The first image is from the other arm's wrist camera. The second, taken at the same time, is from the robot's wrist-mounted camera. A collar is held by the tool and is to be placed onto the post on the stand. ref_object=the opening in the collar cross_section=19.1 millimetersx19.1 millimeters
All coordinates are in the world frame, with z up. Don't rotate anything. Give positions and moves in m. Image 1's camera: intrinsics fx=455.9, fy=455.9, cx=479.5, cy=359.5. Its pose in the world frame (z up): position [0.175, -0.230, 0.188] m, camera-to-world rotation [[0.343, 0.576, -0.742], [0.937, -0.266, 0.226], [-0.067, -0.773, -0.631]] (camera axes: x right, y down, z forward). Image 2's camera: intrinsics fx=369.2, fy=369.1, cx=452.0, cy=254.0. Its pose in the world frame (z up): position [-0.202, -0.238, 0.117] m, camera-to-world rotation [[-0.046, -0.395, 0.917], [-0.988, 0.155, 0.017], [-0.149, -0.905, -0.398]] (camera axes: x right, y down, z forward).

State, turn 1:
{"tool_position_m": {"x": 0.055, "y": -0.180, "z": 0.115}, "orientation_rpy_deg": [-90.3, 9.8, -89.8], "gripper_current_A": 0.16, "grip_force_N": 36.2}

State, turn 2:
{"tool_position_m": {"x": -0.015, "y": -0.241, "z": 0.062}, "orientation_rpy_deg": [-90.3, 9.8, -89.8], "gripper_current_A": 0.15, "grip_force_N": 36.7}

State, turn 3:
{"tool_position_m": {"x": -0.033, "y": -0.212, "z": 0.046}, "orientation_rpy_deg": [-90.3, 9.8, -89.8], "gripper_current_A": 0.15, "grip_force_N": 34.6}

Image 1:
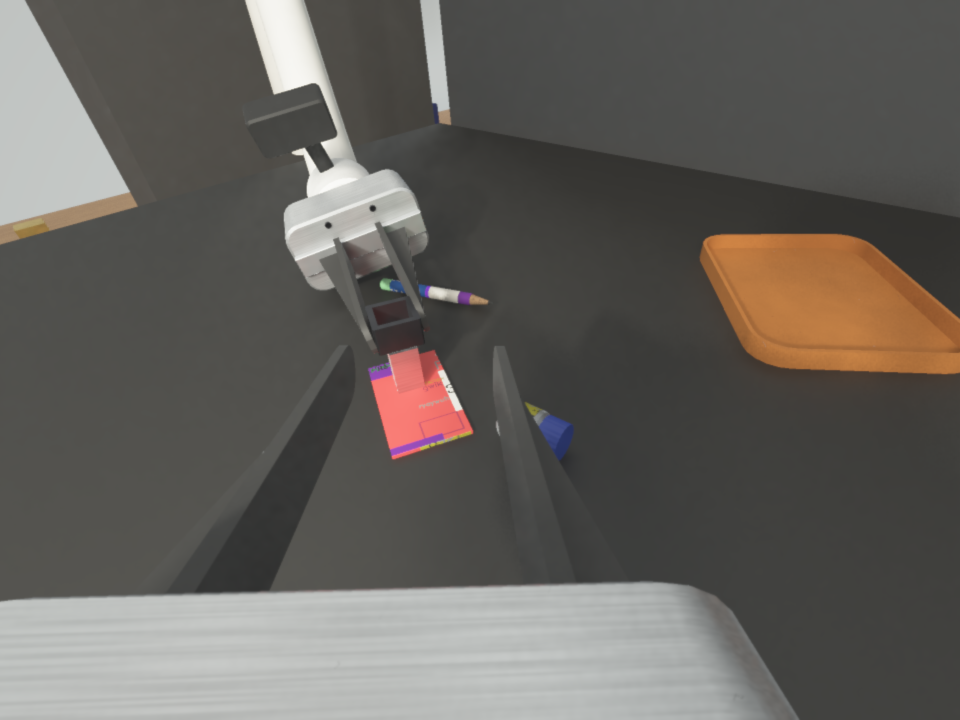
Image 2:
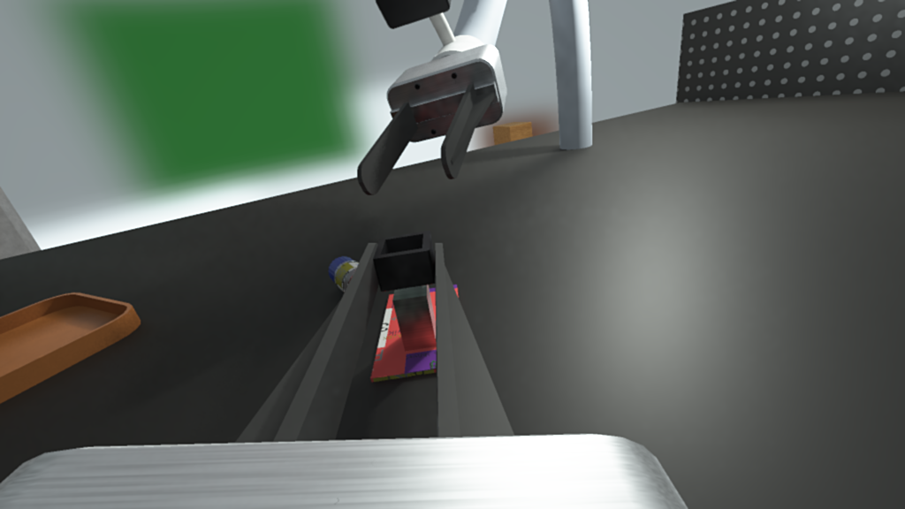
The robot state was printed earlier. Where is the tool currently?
{"x": -0.033, "y": -0.212, "z": 0.046}
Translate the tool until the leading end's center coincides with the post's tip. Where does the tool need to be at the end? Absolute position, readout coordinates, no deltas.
{"x": -0.035, "y": -0.211, "z": 0.040}
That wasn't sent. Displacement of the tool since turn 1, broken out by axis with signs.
{"x": -0.088, "y": -0.032, "z": -0.069}
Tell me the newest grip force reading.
34.6 N
